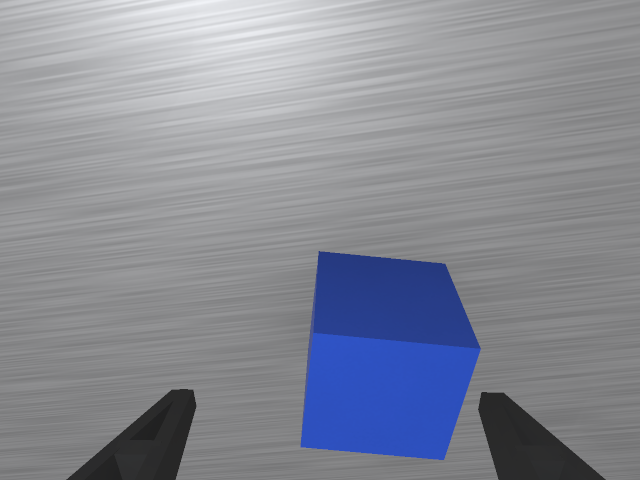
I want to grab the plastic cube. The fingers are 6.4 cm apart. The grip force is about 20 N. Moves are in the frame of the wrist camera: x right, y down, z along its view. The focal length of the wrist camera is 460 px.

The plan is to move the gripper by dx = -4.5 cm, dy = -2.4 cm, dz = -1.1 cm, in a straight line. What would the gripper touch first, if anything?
The plastic cube
